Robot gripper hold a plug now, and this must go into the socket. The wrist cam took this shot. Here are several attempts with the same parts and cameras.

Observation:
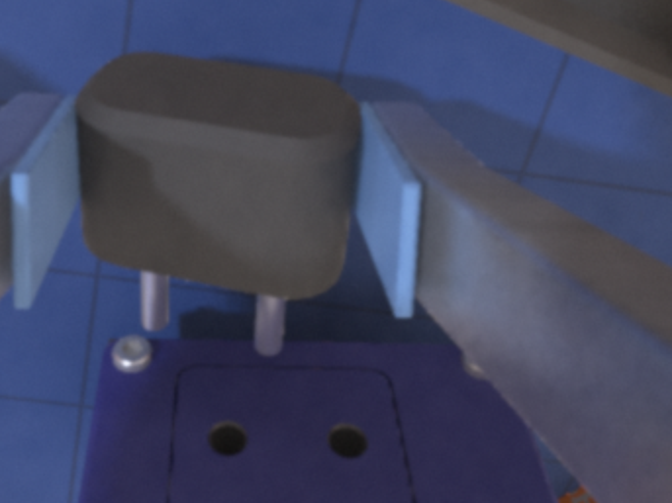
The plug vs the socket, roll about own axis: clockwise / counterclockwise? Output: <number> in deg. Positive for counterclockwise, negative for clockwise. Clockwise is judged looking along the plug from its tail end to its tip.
-13

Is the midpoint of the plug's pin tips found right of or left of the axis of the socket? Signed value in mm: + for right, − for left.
-13

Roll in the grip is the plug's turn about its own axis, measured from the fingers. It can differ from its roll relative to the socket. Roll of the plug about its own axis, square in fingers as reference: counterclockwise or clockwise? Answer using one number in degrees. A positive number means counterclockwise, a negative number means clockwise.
-13
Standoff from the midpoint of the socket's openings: 12 mm

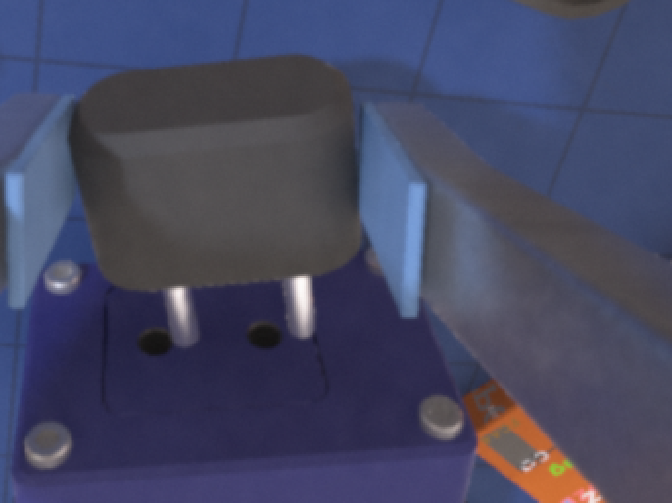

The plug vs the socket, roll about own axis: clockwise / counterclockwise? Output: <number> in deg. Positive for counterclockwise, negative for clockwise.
-6

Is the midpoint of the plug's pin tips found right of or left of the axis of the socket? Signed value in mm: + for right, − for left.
6

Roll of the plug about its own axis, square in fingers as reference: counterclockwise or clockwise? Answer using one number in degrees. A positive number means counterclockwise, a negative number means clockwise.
0
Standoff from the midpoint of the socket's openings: 8 mm

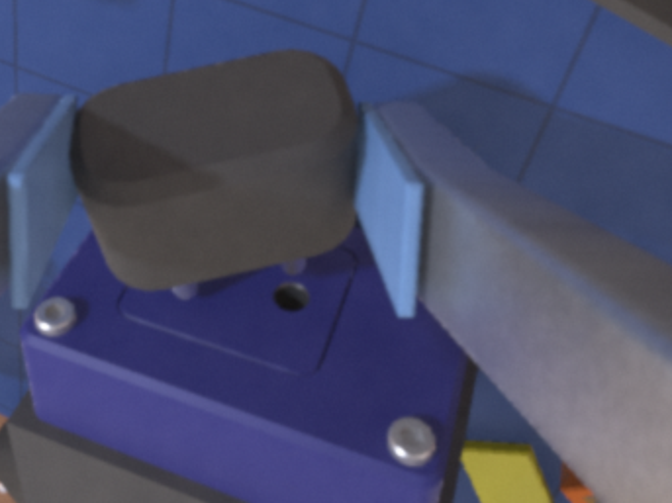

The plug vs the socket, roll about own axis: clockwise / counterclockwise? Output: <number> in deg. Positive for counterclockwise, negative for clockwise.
32

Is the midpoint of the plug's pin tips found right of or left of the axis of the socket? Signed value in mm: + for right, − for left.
0

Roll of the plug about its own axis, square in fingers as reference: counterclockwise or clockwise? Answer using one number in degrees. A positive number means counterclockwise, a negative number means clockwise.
12
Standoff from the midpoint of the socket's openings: 4 mm

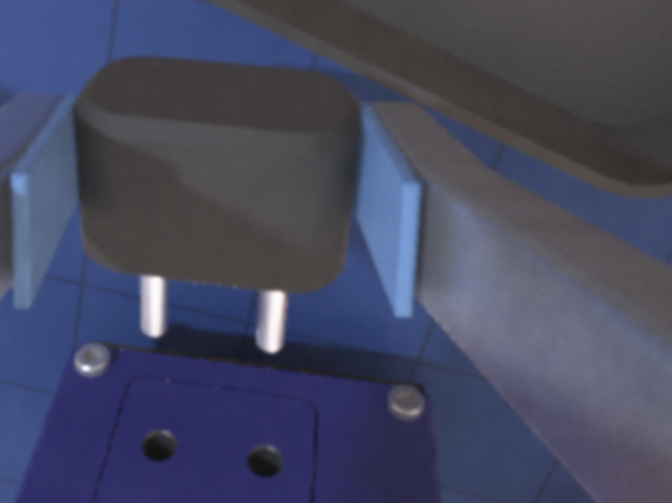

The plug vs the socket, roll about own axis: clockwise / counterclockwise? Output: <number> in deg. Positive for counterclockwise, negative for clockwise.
0

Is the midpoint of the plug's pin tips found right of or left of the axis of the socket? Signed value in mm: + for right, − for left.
-1

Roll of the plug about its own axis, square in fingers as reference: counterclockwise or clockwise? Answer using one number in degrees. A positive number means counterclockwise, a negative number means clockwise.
-8
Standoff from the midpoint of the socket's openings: 29 mm
